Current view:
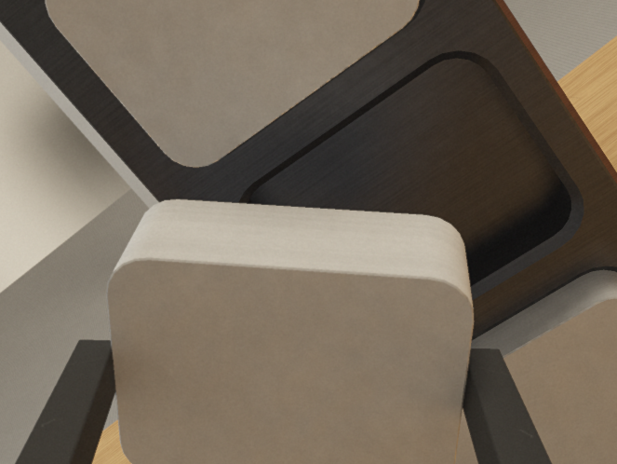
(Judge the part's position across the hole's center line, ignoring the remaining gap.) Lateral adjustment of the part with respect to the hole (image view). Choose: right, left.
Right
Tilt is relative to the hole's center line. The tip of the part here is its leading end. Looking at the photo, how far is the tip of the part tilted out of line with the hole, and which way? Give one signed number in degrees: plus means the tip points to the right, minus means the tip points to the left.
4°
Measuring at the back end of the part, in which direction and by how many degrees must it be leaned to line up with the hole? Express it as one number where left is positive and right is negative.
-4°
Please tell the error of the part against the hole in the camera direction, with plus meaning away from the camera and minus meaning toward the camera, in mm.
+5.9 mm
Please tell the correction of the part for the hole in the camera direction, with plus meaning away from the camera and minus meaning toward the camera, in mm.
-5.9 mm
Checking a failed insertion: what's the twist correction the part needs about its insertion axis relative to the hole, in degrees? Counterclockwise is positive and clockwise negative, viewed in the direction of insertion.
38°
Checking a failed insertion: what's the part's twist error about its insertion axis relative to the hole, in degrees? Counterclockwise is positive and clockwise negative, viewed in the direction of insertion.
-38°
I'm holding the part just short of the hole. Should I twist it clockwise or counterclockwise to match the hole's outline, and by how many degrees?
Counterclockwise, 38 degrees.
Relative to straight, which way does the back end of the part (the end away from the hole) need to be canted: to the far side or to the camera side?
Camera side
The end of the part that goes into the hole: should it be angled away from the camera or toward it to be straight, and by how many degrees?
Away from the camera, 3°
